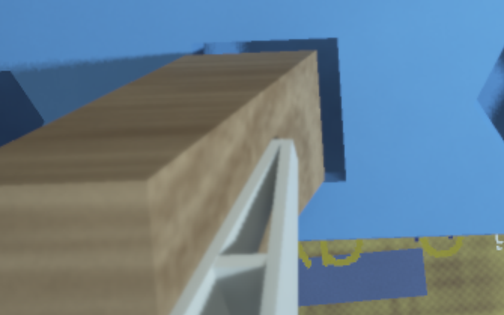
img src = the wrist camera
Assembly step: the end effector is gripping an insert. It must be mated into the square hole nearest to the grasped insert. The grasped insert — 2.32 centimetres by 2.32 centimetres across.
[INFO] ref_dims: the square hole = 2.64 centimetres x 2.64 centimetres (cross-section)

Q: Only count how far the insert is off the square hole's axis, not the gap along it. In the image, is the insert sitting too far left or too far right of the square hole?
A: Left
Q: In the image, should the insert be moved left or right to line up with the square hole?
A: Right
